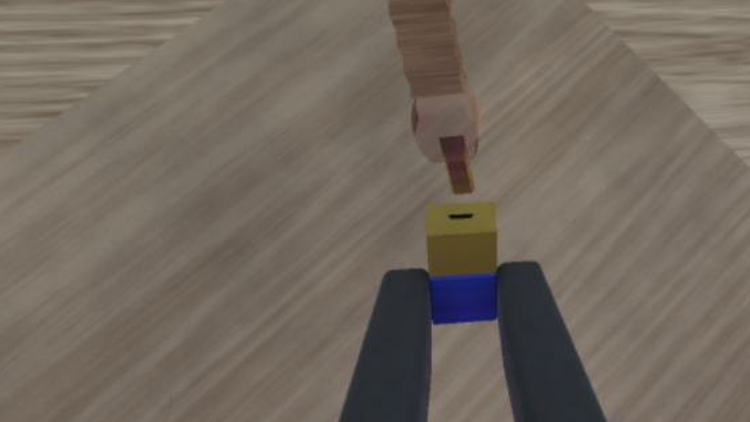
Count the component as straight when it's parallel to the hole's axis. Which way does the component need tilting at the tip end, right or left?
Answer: Left

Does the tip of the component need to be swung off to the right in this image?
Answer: No.

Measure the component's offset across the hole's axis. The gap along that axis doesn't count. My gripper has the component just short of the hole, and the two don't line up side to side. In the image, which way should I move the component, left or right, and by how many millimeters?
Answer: Left, 0.6 mm

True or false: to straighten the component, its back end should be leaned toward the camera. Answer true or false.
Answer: false

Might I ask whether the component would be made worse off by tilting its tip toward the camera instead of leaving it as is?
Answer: No

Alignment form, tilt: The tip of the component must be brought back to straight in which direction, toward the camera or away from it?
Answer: The tip must be brought back 2.2° toward the camera.

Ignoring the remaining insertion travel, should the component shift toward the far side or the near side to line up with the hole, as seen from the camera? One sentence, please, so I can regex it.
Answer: It should shift toward the near side.
